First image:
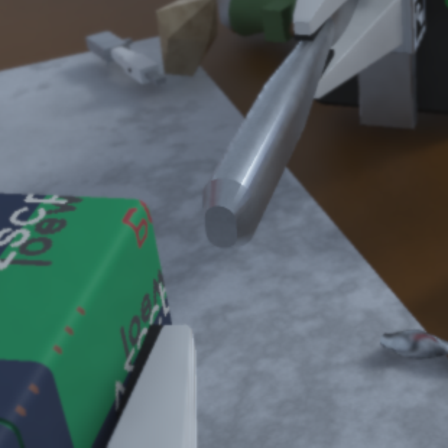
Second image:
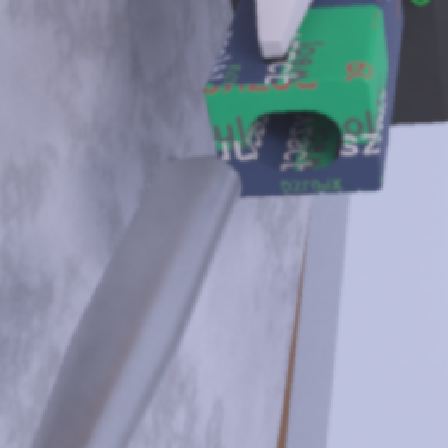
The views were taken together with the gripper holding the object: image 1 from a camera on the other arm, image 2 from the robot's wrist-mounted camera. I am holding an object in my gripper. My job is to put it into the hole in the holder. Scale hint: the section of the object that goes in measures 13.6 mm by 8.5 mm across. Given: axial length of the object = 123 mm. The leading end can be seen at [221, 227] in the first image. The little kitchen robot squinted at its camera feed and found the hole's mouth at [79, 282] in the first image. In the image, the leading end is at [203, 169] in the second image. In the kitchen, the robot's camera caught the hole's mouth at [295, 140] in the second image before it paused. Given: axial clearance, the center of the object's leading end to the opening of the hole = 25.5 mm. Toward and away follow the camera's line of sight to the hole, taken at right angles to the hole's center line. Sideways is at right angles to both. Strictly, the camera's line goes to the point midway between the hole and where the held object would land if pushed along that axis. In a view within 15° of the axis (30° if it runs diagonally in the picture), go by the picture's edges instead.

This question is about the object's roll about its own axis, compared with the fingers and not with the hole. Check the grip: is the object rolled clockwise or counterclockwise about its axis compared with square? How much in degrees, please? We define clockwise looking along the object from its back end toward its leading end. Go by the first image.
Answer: Counterclockwise, 3°

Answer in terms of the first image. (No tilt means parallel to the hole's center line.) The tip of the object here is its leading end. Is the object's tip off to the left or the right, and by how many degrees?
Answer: The left, 2°

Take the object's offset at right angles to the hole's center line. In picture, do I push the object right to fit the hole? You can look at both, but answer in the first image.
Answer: No

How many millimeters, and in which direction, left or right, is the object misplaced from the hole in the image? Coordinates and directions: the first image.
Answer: 14.1 mm, right

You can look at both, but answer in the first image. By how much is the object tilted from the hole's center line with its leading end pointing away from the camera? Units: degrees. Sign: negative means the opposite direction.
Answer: -2

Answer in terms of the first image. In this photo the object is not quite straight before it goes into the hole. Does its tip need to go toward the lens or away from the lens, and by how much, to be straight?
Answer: Away from the lens, 2°

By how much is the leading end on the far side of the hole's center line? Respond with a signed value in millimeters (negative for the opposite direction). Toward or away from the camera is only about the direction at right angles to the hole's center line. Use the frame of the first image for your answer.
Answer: 2.4

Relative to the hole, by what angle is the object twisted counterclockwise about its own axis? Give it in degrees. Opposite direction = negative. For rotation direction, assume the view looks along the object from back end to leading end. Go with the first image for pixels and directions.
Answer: 3
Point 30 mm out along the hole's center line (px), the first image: [155, 160]
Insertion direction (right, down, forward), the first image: [-0.09, 0.49, -0.87]
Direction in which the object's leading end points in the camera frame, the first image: [-0.10, 0.45, -0.89]
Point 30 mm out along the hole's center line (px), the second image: [269, 241]
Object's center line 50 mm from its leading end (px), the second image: [102, 395]
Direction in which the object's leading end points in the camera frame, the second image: [0.05, -0.56, 0.82]
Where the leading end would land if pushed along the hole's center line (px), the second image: [232, 89]
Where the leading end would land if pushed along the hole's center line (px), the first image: [168, 338]

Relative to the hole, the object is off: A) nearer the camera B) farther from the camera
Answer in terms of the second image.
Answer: A

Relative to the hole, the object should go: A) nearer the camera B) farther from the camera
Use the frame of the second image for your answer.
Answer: B

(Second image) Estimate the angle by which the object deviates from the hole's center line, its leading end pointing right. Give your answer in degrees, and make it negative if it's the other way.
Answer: 3

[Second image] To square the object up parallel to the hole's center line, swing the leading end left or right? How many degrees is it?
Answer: Left, 3°
